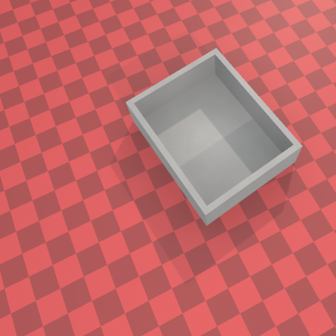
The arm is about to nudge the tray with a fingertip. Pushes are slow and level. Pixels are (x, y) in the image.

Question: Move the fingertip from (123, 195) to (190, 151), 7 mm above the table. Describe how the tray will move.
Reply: It slides along with almost no turn.

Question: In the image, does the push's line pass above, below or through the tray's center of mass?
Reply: Through it

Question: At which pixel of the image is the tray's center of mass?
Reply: (211, 135)

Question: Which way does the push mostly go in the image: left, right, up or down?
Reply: right
